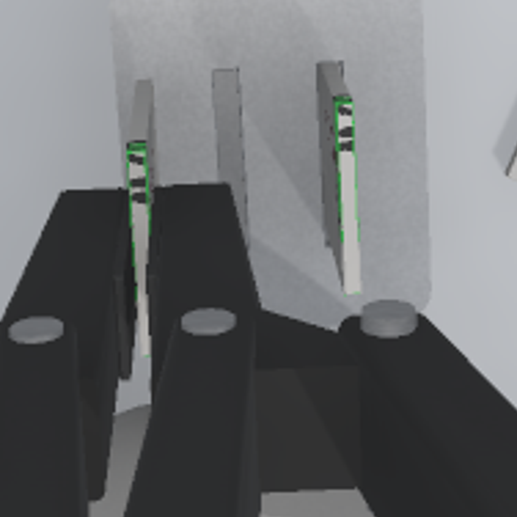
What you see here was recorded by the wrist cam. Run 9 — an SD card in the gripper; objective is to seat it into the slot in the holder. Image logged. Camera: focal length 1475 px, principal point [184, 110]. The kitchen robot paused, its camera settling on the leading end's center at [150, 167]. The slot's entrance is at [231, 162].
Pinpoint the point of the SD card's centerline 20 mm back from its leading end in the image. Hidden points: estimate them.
[146, 219]
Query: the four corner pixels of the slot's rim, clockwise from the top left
[213, 71], [237, 69], [248, 251], [225, 253]
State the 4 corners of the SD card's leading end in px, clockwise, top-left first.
[136, 79], [152, 78], [164, 253], [148, 254]
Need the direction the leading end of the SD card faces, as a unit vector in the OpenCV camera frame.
[0.00, -0.26, 0.96]
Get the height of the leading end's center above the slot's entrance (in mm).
2.4
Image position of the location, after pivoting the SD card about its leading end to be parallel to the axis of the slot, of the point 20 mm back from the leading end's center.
[145, 216]
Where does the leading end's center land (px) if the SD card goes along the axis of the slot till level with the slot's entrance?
[151, 162]
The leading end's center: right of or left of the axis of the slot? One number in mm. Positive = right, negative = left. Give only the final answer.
-10.6
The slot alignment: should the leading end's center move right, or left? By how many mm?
10.6 mm right
